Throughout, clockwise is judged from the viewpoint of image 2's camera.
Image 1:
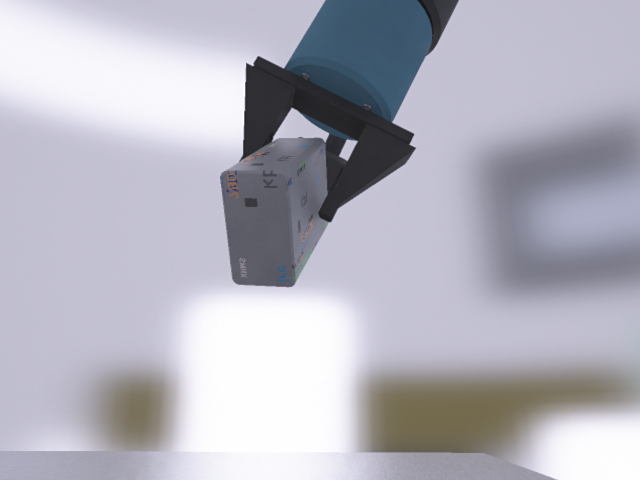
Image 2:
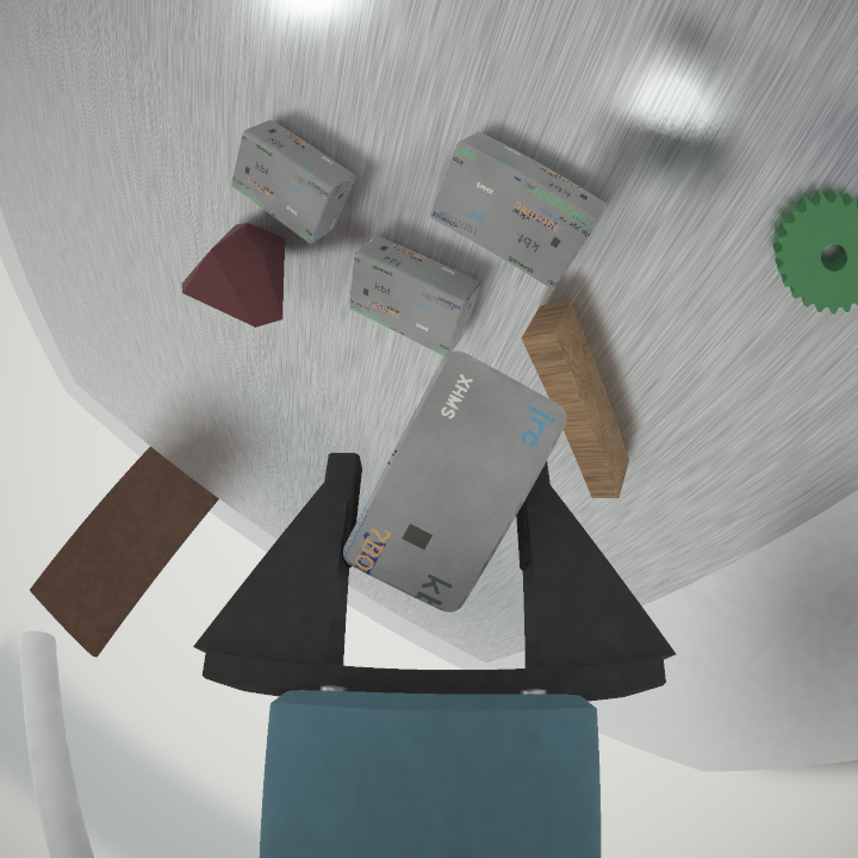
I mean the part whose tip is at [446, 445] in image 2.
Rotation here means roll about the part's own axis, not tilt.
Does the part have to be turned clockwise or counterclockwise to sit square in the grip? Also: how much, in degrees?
counterclockwise, 27°

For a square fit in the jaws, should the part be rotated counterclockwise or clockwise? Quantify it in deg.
counterclockwise, 27°
